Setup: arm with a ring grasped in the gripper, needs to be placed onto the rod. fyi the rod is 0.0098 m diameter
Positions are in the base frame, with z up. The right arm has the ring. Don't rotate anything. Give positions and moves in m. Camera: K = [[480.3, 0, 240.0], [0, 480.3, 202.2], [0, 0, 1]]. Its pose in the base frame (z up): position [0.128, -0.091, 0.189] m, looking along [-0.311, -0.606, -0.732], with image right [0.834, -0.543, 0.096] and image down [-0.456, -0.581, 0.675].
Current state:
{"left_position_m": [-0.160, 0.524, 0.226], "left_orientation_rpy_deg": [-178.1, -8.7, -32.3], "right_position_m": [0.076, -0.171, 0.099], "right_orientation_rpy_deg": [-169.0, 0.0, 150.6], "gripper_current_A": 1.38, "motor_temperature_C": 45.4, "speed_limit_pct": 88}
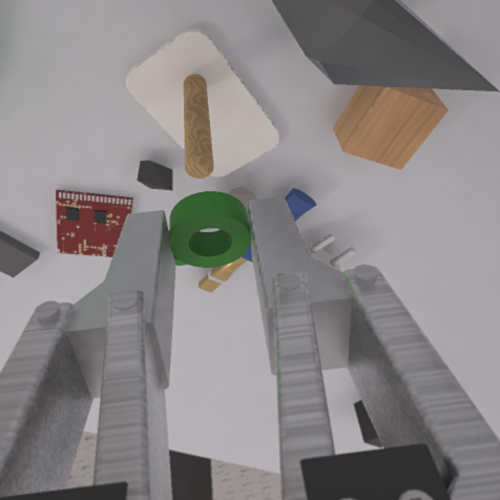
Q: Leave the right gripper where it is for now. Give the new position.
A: [0.076, -0.171, 0.099]
